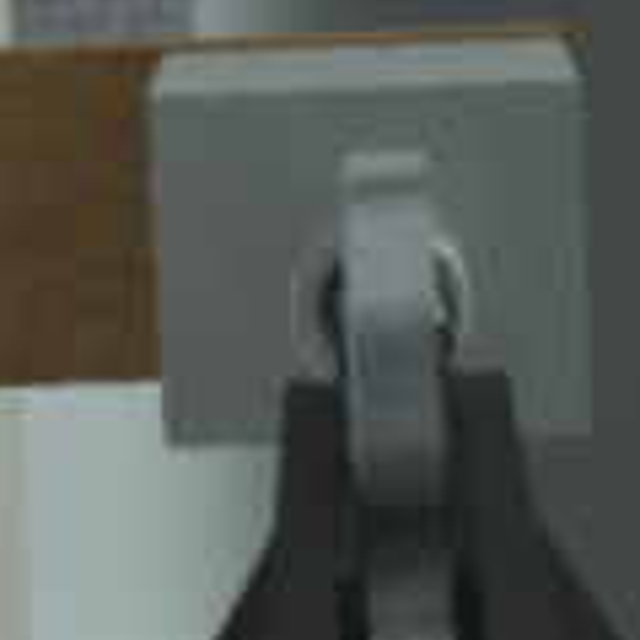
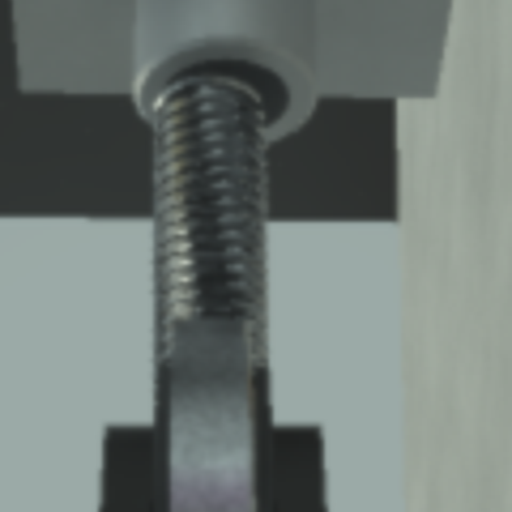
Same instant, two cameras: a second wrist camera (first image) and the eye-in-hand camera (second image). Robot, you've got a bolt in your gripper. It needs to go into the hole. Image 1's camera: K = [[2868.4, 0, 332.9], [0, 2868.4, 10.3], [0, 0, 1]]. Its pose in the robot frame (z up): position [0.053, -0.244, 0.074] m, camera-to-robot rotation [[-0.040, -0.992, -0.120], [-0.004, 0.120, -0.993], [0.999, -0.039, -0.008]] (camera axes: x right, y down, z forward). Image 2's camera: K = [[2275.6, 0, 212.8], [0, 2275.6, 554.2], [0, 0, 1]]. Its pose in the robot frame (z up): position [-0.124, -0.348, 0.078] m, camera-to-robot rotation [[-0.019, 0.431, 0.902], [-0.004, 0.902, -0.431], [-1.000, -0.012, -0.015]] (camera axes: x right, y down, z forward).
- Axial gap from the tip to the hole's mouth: 0.2 mm
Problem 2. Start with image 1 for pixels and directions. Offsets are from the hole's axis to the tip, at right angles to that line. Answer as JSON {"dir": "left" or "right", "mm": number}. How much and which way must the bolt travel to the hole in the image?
{"dir": "left", "mm": 1.2}
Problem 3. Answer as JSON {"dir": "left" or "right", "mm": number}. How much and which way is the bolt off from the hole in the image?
{"dir": "right", "mm": 1.2}
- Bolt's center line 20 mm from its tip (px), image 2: (211, 352)
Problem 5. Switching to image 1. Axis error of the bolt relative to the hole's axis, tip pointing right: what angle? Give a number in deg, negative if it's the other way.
+1
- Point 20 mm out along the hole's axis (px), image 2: (225, 343)
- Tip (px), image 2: (209, 105)
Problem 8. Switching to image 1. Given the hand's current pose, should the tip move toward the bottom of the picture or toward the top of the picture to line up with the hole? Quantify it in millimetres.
Down, 0.6 mm
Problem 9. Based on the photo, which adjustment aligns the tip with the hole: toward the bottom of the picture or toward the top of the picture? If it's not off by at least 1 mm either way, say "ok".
ok
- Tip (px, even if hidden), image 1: (396, 301)
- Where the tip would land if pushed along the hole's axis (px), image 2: (209, 103)
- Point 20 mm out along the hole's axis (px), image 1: (383, 377)
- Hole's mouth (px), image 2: (225, 98)
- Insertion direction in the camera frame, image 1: [0.00, -0.12, 0.99]
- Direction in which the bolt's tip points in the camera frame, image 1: [0.02, -0.11, 0.99]
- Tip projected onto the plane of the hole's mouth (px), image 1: (396, 300)
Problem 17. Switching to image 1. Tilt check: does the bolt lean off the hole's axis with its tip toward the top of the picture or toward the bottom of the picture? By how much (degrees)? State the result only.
Down, 1 degree
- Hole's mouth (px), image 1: (379, 308)
